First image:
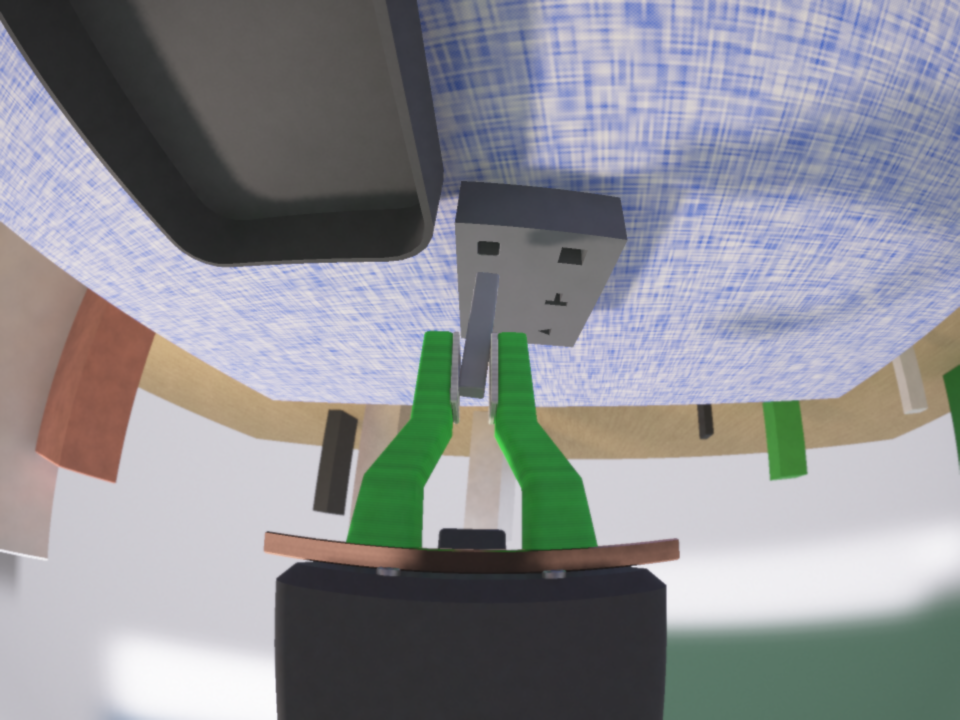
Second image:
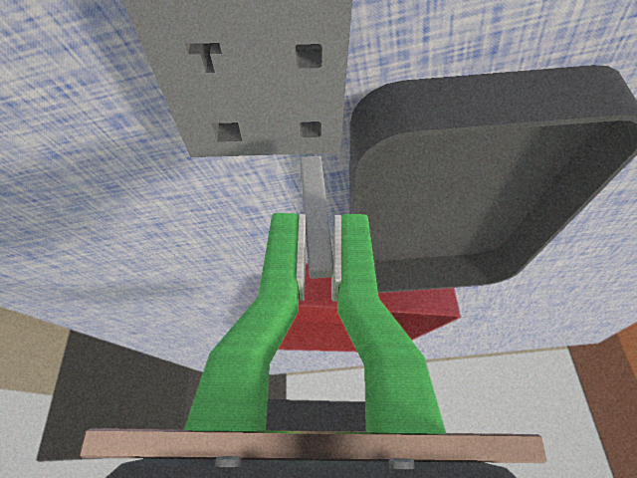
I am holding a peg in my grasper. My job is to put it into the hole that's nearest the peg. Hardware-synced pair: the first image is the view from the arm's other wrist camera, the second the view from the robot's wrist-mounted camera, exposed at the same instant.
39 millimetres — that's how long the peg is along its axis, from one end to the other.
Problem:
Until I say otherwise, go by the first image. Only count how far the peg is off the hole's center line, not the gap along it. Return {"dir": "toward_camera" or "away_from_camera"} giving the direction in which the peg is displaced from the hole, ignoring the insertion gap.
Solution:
{"dir": "toward_camera"}
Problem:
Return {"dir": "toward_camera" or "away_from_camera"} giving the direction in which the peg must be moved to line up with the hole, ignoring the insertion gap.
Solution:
{"dir": "away_from_camera"}
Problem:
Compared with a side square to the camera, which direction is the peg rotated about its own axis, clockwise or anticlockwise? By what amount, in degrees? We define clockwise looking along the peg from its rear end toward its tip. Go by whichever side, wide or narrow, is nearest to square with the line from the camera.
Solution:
Anticlockwise, 2.9°
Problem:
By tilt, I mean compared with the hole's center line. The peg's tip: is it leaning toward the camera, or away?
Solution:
away
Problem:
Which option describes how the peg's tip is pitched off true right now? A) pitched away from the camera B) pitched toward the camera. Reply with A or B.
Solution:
A
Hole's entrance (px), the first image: (488,248)
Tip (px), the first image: (487,279)
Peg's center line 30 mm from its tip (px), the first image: (475,362)
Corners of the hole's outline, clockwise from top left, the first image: (477,241), (500,242), (499,256), (477,254)
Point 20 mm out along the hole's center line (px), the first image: (484,298)
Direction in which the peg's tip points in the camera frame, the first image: [0.12, -0.88, 0.47]
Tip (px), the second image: (310,162)
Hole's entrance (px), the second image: (310,130)
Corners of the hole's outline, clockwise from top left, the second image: (299,122), (321,121), (320,137), (299,138)
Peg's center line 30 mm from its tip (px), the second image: (318,244)
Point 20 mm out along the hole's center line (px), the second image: (312,176)
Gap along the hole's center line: 13.3 mm
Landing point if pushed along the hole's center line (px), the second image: (308,132)
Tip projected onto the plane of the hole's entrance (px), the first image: (490,247)
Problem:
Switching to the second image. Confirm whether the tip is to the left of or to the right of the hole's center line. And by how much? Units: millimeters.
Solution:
Left, 0.5 mm
